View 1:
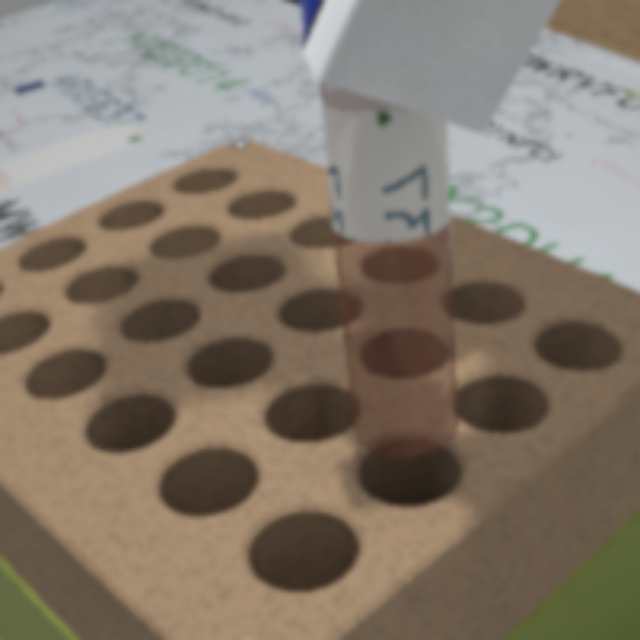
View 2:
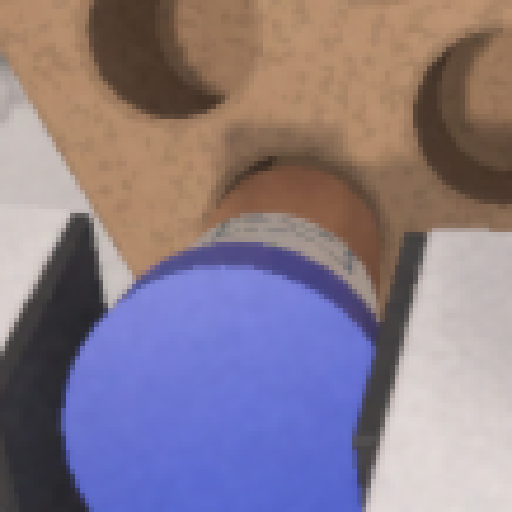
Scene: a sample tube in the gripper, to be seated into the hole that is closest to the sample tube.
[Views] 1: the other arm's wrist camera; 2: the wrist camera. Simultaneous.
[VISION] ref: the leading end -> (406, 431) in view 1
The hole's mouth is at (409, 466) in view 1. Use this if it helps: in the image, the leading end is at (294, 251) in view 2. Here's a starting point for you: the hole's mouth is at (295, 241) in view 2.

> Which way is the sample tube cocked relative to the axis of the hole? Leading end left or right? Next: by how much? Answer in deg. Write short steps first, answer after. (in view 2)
Leading end at (294, 251)
50 mm back along its center line: (257, 358)
If it were straight, that would be at (184, 356)
The difference has a component of 72.4 px right
At about 14.75 px/mm, that's 72.4 / 14.75 = 4.9 mm
Its rear end leans asin(4.9 / 50) = 6° that way, so its leading end points left
So: left, 6°
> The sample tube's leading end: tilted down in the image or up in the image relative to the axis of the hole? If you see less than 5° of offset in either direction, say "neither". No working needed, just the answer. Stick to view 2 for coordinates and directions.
neither
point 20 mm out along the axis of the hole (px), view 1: (404, 364)
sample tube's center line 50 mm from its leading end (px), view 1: (384, 115)
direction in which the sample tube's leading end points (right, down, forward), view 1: [0.03, 0.80, 0.61]
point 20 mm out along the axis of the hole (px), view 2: (260, 273)
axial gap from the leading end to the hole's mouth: 6.5 mm
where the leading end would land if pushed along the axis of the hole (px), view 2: (304, 242)
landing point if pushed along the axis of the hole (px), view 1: (408, 463)
